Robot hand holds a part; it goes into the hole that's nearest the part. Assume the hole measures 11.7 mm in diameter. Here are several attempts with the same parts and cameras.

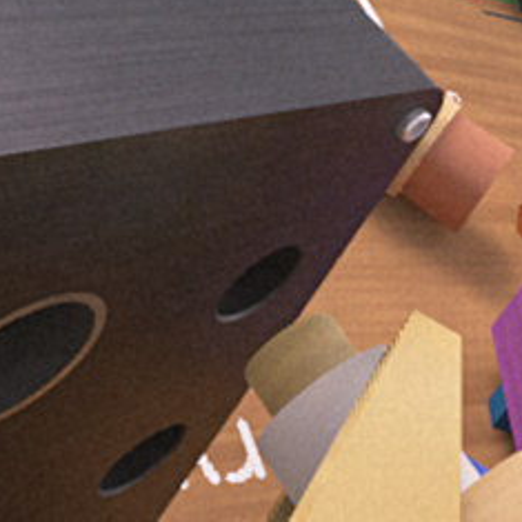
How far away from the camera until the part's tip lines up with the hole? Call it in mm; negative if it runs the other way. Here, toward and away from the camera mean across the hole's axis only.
+2.2
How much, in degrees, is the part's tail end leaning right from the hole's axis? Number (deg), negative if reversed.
-4
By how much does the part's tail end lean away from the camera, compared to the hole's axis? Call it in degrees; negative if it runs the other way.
+3
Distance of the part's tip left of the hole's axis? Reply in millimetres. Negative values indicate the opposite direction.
+1.9
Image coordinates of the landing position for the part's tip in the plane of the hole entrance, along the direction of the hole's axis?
(243, 288)
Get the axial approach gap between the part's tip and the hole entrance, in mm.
8.6

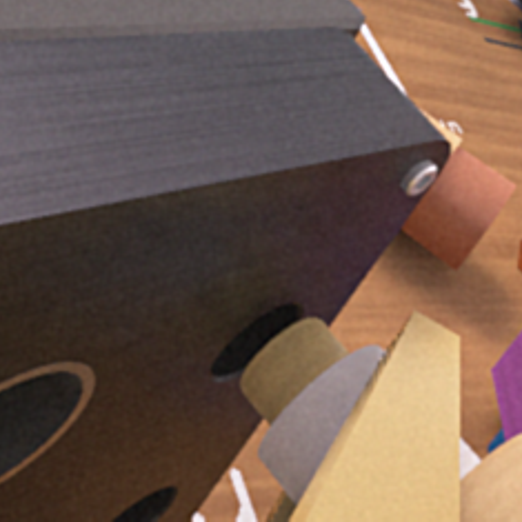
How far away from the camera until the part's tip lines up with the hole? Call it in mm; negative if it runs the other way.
-1.2
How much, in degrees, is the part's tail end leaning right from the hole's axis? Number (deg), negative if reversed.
+2
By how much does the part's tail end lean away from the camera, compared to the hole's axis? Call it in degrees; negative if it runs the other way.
+1
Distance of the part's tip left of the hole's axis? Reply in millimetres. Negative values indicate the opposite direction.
-1.2
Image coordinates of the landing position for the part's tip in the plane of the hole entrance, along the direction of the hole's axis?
(268, 338)
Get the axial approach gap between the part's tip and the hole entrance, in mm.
2.3

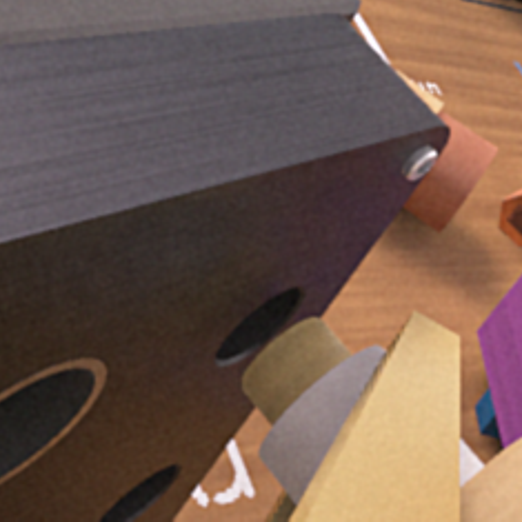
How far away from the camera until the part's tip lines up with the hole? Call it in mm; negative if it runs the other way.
0.0
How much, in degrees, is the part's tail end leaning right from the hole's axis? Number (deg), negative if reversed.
0
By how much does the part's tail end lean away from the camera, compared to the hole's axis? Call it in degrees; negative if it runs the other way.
0
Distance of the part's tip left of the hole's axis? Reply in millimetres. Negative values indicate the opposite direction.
+0.1
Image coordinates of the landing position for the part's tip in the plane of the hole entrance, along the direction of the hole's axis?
(260, 326)
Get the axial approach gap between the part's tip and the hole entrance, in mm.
3.9

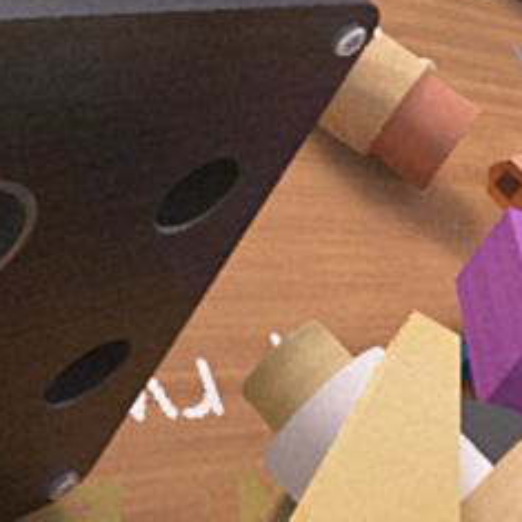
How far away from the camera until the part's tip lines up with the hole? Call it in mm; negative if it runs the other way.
+0.2
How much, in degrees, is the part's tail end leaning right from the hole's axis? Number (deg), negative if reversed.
+4
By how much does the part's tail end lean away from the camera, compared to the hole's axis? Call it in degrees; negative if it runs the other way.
+5
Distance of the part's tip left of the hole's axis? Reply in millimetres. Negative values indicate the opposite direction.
+4.2
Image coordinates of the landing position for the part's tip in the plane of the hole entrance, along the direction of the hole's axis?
(169, 216)
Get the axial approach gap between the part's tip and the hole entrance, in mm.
22.6

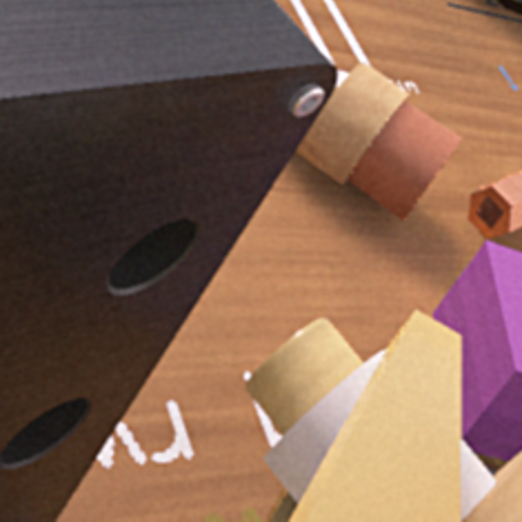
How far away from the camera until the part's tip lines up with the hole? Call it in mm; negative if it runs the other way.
+3.9
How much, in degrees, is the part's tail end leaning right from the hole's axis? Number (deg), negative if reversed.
+1
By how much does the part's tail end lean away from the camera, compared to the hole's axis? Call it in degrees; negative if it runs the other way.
+11
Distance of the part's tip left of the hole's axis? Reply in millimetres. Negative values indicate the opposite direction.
-4.8
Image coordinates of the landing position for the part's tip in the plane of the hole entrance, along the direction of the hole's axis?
(181, 220)
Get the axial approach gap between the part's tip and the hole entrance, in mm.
21.1

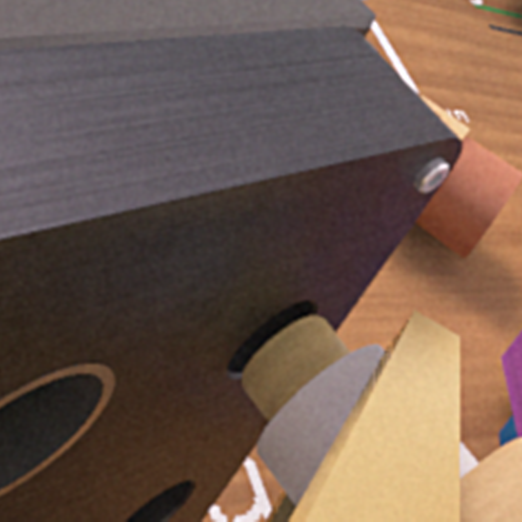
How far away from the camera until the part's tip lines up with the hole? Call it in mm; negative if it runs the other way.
0.0
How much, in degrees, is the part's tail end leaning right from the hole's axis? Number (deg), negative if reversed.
0
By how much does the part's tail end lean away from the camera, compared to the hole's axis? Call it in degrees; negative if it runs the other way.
0
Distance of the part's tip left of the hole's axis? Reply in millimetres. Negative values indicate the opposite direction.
0.0
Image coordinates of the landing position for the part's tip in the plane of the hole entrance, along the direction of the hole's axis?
(273, 339)
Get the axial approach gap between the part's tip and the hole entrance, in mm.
1.7

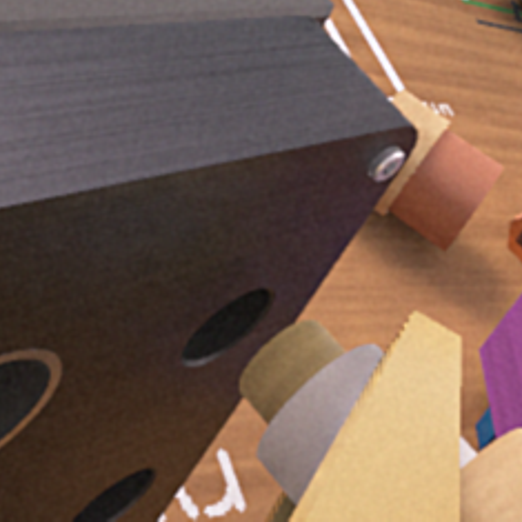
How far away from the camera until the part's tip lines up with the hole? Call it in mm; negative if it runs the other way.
-0.5
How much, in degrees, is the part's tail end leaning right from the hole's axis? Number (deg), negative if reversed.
+3
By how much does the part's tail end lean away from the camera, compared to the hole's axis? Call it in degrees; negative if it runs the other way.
-2
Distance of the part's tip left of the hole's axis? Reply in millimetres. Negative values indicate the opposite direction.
-2.3
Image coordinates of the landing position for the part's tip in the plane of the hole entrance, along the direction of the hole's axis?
(247, 314)
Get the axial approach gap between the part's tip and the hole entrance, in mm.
6.4

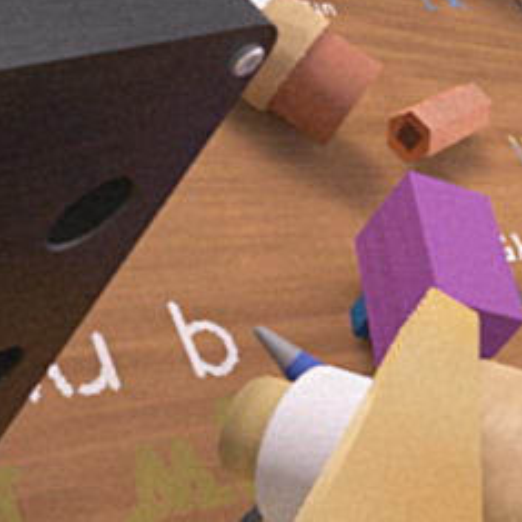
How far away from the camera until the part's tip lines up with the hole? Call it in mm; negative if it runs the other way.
-2.6
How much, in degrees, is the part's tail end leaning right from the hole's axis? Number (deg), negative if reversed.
+25
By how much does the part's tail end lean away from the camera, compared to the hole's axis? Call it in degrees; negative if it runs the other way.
-24
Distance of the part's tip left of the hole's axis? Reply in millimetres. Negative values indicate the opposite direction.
+1.4
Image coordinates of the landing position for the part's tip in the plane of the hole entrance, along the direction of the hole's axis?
(87, 226)
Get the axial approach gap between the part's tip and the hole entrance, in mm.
31.6
